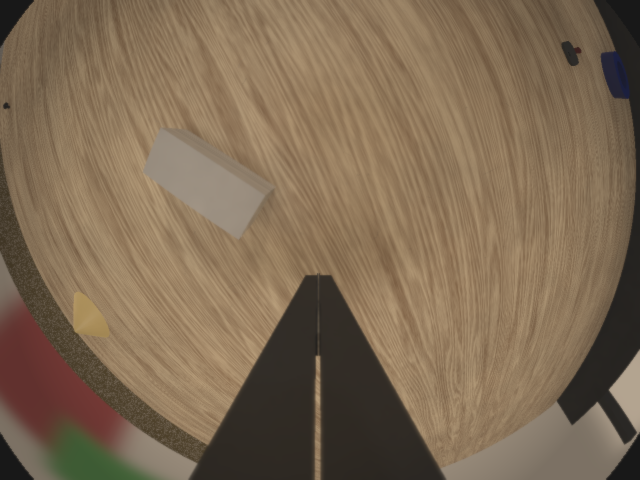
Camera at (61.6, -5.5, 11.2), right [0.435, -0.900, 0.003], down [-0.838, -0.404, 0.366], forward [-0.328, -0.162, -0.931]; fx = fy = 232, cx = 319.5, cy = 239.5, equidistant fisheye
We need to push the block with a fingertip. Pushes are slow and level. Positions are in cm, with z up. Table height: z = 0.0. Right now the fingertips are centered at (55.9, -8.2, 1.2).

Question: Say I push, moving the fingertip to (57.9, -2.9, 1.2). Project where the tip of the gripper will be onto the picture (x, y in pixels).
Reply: (234, 205)

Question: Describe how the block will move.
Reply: It slides along with almost no turn.
